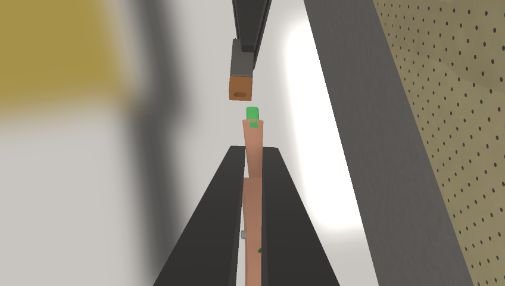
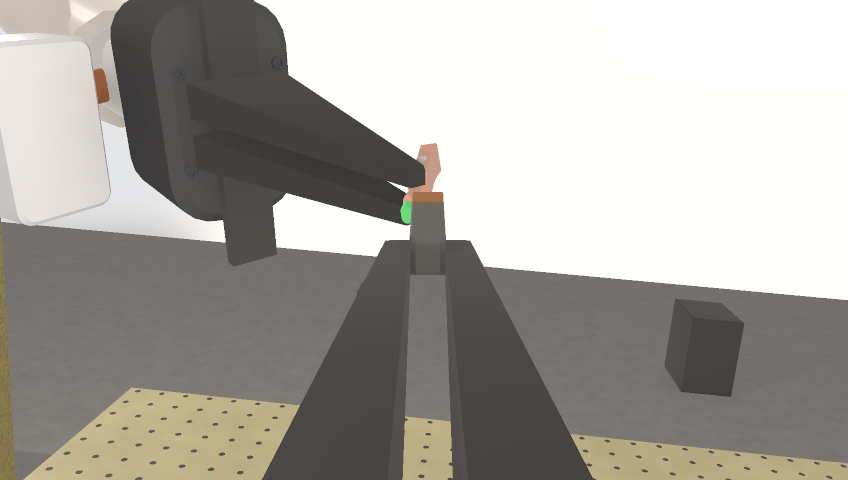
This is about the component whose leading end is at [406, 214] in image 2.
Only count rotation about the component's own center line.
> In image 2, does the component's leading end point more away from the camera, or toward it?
toward

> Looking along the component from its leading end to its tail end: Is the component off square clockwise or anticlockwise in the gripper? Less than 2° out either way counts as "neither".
anticlockwise

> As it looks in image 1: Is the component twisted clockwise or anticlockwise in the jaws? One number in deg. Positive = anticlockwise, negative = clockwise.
-10
